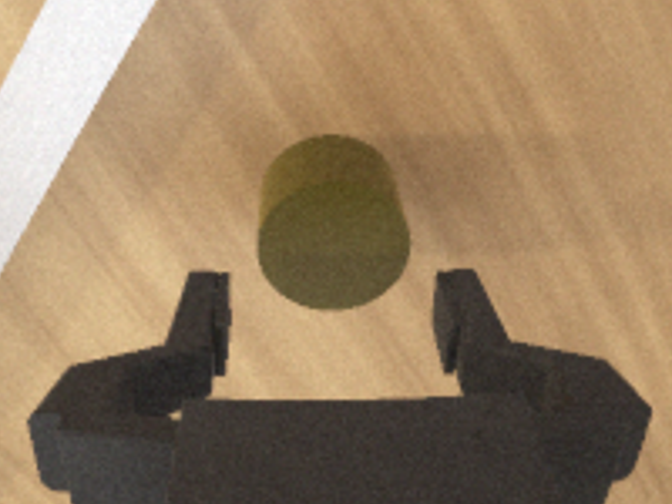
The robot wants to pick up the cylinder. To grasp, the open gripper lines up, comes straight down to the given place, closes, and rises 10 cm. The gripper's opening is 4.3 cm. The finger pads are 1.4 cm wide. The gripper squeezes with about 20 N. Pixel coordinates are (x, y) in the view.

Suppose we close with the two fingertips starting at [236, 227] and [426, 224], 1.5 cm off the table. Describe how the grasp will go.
It's held firmly, and lifts cleanly.
